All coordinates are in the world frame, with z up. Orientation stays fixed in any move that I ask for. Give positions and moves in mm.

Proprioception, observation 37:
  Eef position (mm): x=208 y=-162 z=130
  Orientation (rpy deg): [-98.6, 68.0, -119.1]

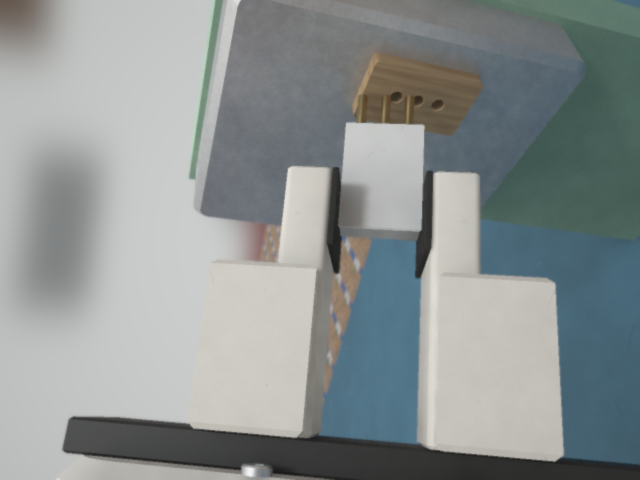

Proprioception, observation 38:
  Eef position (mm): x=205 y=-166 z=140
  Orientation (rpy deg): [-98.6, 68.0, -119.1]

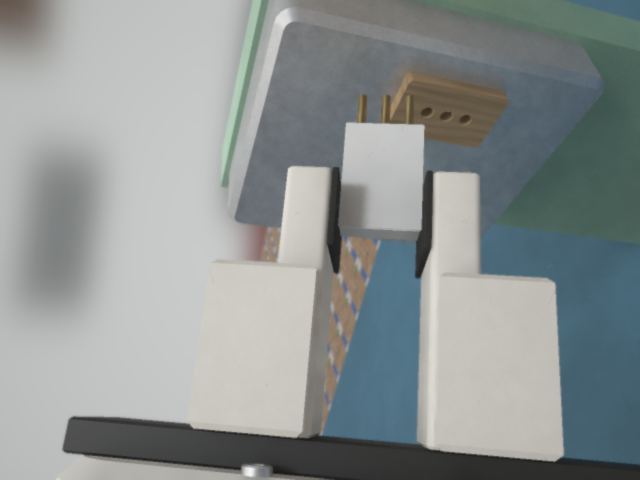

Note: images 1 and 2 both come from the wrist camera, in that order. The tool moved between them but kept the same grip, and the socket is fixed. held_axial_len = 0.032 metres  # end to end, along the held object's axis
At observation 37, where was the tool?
x=208 y=-162 z=130
